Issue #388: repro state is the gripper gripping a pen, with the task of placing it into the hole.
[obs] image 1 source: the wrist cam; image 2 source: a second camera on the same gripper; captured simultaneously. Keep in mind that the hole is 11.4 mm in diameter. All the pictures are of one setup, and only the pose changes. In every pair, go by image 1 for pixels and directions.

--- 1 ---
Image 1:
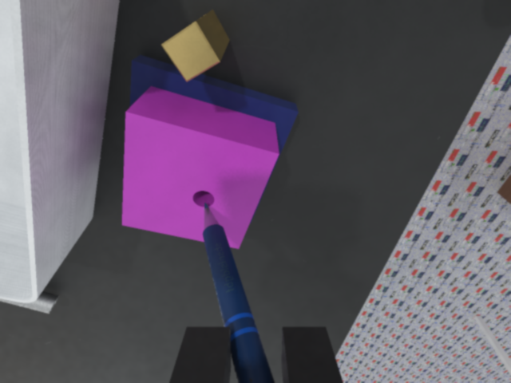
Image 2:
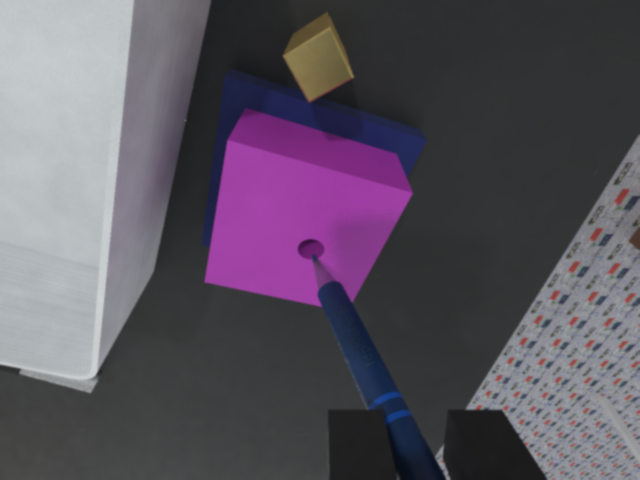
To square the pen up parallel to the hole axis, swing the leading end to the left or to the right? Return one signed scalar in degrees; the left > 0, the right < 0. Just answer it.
-18
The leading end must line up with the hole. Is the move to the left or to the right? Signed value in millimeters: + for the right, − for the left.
-1.4
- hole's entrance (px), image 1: (203, 199)
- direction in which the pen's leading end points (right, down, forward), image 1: [-0.32, -0.55, 0.77]

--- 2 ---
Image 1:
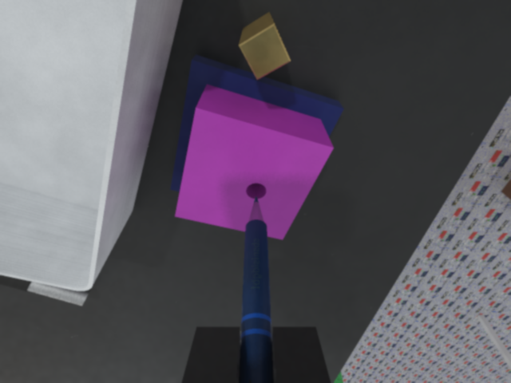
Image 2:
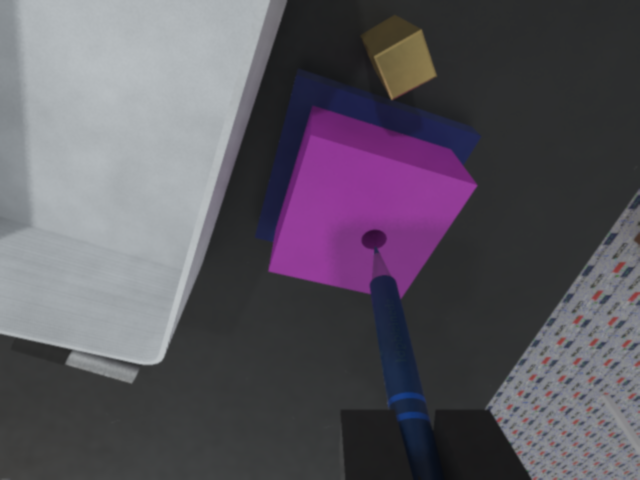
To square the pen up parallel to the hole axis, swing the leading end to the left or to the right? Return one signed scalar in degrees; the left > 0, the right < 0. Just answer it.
0
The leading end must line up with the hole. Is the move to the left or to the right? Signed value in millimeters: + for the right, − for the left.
0.0
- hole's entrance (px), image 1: (256, 191)
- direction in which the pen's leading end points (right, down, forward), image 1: [0.00, -0.59, 0.81]
